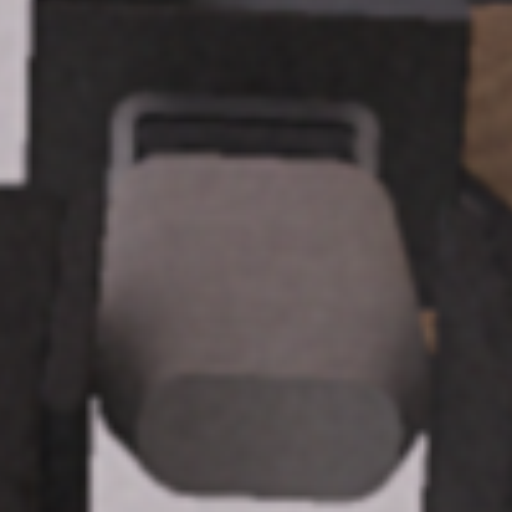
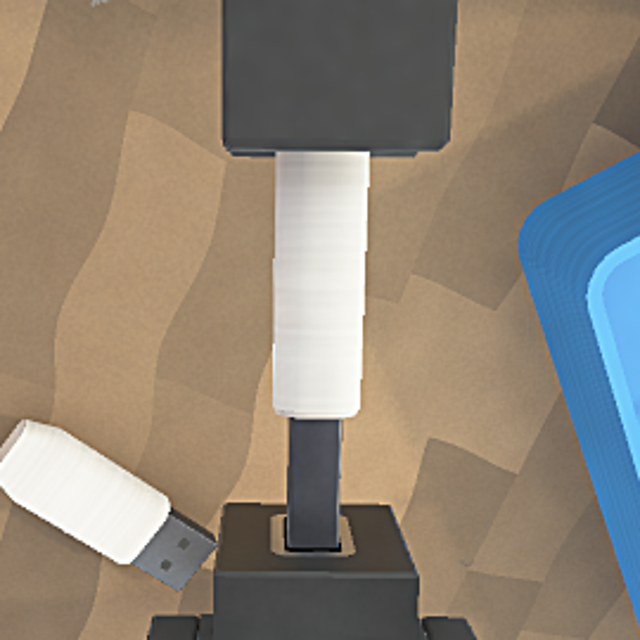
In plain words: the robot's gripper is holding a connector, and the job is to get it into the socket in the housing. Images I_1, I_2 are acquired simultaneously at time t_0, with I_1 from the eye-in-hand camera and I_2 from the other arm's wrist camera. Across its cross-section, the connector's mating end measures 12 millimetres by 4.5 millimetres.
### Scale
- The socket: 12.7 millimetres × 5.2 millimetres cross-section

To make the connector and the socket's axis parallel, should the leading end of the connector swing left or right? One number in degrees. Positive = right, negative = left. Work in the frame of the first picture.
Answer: 0
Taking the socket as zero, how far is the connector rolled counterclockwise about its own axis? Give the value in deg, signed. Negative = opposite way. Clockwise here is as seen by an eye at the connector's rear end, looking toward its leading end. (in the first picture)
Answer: 0
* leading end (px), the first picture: (243, 161)
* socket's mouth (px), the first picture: (243, 161)
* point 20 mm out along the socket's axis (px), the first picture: (254, 272)
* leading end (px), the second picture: (311, 532)
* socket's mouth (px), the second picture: (311, 534)
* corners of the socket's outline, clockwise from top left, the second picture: (282, 517), (335, 517), (342, 553), (284, 552)
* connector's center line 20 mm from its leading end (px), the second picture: (316, 315)
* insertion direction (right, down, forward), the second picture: [0.00, 0.95, 0.32]
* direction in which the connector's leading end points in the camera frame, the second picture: [0.00, 0.95, 0.32]
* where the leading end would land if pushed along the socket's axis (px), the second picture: (311, 534)
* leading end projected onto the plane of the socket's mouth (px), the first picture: (243, 161)
